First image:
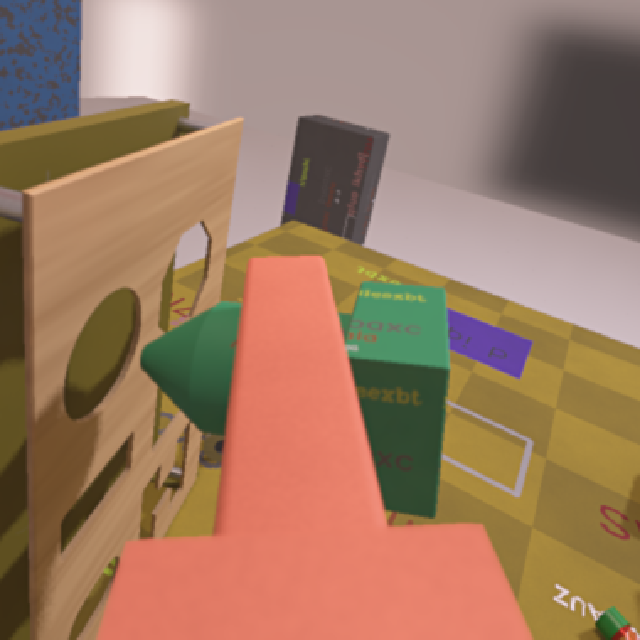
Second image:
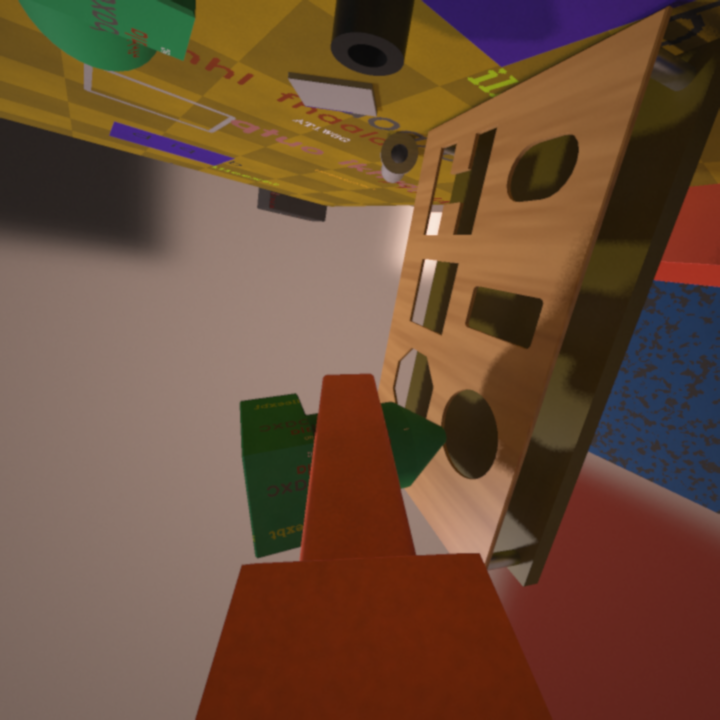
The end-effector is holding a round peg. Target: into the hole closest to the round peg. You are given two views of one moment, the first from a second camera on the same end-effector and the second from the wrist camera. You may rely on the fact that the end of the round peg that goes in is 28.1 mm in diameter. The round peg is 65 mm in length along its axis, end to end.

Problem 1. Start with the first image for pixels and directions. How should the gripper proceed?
Tilt the round peg's tail end 9° toward the bottom of the picture and 6° away from the viewer, pivoting on its leading end. Shift the round peg 1.8 mm toward the bottom of the picture. Then guide it straight in.

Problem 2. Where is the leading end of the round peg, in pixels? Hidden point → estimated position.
(146, 356)

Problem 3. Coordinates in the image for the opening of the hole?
(106, 353)

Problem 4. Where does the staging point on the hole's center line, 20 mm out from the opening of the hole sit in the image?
(188, 378)

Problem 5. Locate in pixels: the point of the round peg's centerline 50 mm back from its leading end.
(367, 384)

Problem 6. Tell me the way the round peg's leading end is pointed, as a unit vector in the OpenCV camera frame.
[-0.98, -0.07, 0.21]

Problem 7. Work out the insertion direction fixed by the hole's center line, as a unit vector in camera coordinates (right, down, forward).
[-0.96, -0.24, 0.16]

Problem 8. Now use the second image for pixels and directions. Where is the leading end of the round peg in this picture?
(441, 434)

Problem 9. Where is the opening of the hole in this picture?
(466, 433)

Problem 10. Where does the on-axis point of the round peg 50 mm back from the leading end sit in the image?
(297, 463)

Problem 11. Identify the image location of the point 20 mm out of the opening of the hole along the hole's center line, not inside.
(416, 434)

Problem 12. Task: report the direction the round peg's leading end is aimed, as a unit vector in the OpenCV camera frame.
[0.95, -0.11, 0.30]

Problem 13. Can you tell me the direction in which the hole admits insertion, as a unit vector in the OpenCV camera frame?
[0.93, 0.06, 0.36]

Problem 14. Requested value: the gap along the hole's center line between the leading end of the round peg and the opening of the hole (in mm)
9.0 mm

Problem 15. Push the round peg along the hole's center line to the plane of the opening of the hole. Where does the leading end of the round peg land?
(463, 434)

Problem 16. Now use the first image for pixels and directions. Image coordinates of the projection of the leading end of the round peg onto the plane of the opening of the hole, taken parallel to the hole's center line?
(110, 345)

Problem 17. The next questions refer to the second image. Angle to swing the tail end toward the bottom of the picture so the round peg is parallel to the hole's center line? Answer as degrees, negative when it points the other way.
-9
